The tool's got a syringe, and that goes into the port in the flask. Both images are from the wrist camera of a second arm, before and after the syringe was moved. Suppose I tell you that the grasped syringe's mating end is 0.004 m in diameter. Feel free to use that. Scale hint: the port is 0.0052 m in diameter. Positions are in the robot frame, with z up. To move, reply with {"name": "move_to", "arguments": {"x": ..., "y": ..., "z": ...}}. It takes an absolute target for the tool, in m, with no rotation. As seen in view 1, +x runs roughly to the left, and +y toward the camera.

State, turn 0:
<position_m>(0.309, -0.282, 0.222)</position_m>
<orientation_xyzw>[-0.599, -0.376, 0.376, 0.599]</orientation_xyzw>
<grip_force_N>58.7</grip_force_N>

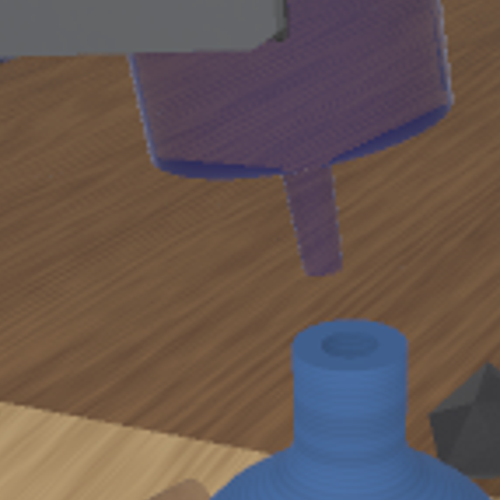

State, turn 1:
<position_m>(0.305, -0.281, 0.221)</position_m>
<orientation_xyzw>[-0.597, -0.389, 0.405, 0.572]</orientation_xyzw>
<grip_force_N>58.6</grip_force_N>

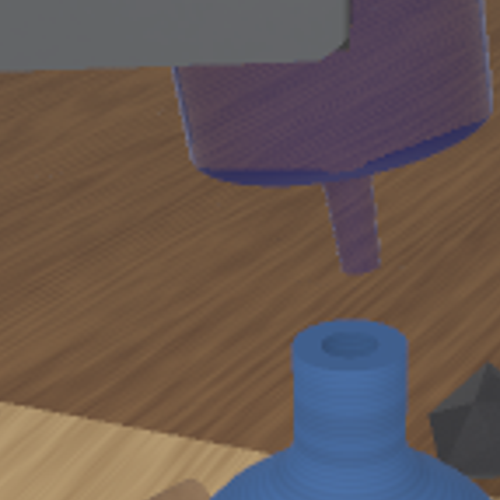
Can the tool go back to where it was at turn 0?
{"name": "move_to", "arguments": {"x": 0.309, "y": -0.282, "z": 0.222}}
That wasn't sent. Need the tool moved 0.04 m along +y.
{"name": "move_to", "arguments": {"x": 0.305, "y": -0.241, "z": 0.221}}
